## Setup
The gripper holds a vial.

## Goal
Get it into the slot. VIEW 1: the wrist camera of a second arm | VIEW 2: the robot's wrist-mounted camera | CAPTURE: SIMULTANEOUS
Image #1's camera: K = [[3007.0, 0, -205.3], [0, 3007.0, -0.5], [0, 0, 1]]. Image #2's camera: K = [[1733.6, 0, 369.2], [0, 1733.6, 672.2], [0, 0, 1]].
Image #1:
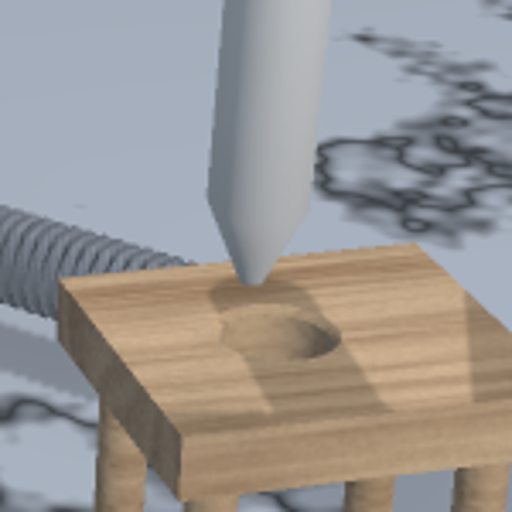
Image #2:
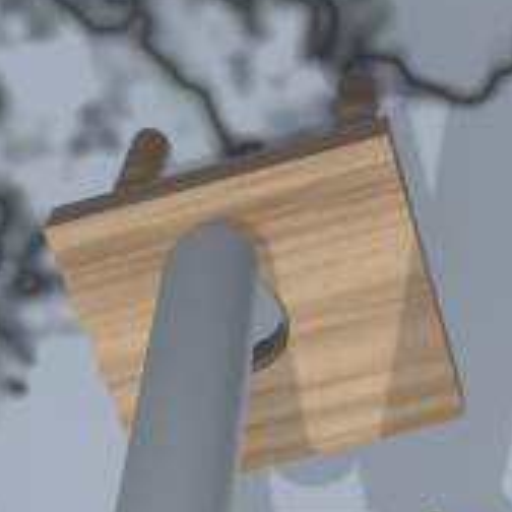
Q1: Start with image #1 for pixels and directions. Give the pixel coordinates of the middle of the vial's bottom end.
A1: (251, 278)
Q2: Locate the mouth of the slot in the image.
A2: (276, 331)
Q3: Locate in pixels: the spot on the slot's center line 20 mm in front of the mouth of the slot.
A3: (290, 137)
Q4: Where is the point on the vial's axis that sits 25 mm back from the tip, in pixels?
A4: (272, 55)
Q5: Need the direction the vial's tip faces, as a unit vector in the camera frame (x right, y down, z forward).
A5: [-0.01, 0.89, 0.45]
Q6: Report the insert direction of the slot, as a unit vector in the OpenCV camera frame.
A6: [-0.01, 0.94, 0.34]
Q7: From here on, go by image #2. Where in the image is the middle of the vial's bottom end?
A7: (219, 229)
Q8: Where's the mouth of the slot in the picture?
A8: (234, 325)
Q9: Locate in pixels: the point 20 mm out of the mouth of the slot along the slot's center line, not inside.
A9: (219, 405)
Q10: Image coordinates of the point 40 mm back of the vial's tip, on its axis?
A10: (186, 443)
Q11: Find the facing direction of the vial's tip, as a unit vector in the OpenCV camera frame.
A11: [0.01, -0.67, 0.74]
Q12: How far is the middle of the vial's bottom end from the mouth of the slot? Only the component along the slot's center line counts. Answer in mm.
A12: 0.3 mm
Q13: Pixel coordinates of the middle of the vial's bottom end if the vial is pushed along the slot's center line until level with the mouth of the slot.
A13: (219, 228)
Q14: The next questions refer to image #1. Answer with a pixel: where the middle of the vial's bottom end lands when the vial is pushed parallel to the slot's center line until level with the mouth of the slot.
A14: (250, 281)
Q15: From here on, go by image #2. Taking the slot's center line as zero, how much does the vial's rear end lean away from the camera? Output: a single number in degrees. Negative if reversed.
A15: 7
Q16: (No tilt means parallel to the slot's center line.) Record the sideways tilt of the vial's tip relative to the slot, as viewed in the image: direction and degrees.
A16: Left, 2°
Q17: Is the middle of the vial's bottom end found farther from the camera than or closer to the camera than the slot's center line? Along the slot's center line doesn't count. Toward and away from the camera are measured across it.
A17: Closer
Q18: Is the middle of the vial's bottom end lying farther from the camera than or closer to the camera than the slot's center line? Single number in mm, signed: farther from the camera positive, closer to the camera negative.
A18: -10.5
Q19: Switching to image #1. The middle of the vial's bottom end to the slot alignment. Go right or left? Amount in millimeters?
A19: Right, 2.8 mm
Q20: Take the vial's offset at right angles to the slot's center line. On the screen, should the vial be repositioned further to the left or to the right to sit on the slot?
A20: It should be repositioned further to the right.
